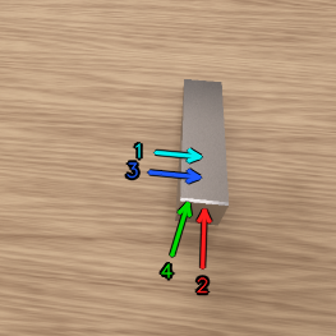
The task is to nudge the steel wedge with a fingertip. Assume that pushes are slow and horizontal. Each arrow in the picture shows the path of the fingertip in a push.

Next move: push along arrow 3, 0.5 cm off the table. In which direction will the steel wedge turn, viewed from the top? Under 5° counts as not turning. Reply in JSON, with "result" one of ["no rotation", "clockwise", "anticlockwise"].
{"result": "anticlockwise"}
